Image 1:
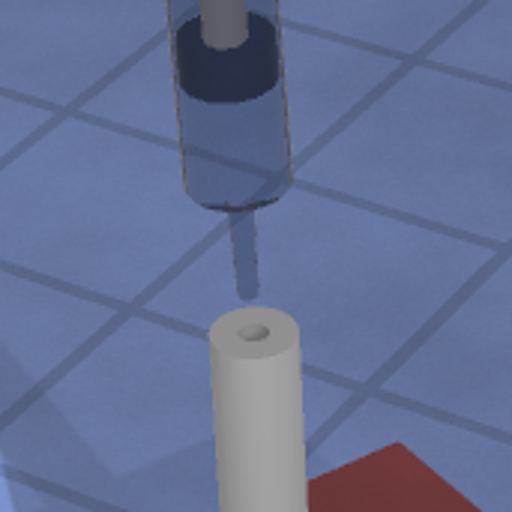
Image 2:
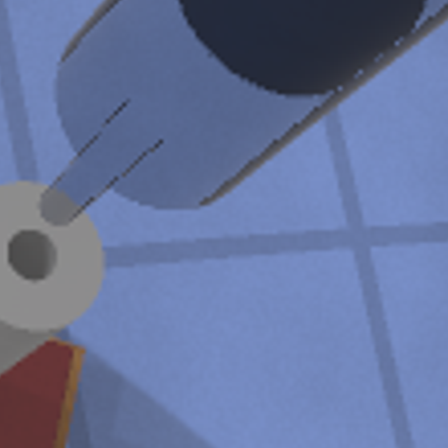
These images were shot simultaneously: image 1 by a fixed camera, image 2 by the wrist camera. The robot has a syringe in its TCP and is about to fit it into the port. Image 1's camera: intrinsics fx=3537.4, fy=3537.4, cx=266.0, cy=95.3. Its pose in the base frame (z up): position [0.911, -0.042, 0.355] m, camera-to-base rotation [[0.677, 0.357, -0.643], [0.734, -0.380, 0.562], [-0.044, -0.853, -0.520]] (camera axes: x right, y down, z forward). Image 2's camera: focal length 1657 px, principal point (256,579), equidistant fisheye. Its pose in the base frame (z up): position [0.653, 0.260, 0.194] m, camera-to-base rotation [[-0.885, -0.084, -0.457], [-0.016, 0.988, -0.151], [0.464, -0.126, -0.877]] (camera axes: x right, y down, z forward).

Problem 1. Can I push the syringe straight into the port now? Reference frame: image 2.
No. Swing the syringe's rear end 2 deg toward the bottom of the picture, pivoting on its leading end. Move the syringe 0.8 mm to the right and 1.3 mm toward the bottom of the picture. Then guide it straight in.
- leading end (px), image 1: (248,294)
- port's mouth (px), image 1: (253,332)
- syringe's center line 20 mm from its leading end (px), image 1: (237,171)
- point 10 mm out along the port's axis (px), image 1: (250,272)
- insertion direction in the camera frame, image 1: [0.04, 0.85, 0.52]
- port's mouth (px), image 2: (32,255)
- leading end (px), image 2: (57,207)
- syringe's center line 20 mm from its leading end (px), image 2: (167,98)
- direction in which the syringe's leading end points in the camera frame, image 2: [-0.46, 0.16, 0.87]
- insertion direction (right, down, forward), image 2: [-0.46, 0.13, 0.88]
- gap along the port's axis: 7.4 mm
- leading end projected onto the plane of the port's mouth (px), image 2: (23,238)
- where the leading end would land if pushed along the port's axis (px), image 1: (250,339)
